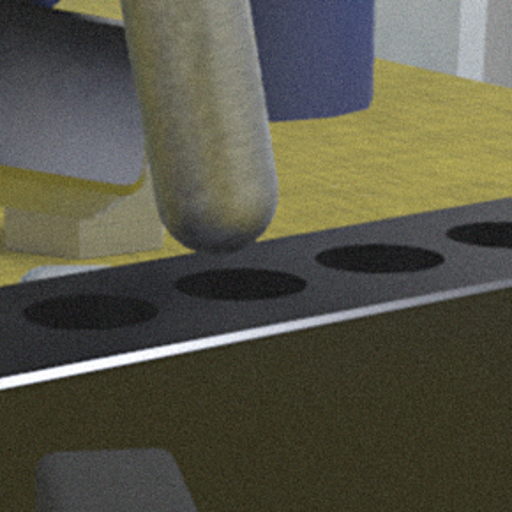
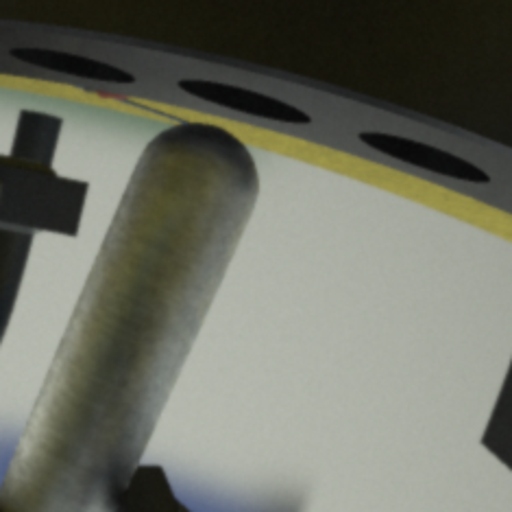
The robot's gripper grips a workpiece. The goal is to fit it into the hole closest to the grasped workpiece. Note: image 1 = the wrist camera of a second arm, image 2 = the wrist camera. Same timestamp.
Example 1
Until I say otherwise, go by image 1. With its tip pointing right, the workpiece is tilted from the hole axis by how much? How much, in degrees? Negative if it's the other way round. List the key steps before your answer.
Tip at [226, 252]
30 mm back along its center line: [185, 11]
If it were straight, that would be at [229, 7]
The difference has a component of 43.9 px left
At about 8.41 px/mm, that's 43.9 / 8.41 = 5.2 mm
Its back end leans asin(5.2 / 30) = 10° that way, so its tip points right
Final answer: 10

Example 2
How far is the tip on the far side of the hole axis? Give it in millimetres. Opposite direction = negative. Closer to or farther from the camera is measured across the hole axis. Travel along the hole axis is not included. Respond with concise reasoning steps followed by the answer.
Image 1: tip at [226, 252], hole at [240, 284]
Image 2: tip at [220, 130], hole at [244, 101]
Let g be the gap along the axis, d the offset away from image 1's camera, and s the offset to the right in image 1
s ≈ -1.7 mm
In image 1 it looks 4.0 mm out along the axis: 0.97 g + 0.24 d = 4.0
In image 2 it looks -1.9 mm across the axis (right is positive): 0.48 d + 0.88 s = -1.9
Solving: g = 4.3 mm, d = -0.8 mm
Final answer: -0.8
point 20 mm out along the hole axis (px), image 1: [242, 125]
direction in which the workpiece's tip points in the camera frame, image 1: [0.21, 0.93, 0.29]
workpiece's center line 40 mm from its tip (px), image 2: [90, 424]
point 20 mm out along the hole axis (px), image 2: [202, 256]
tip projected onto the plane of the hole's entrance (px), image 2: [228, 97]
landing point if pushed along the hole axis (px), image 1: [226, 285]
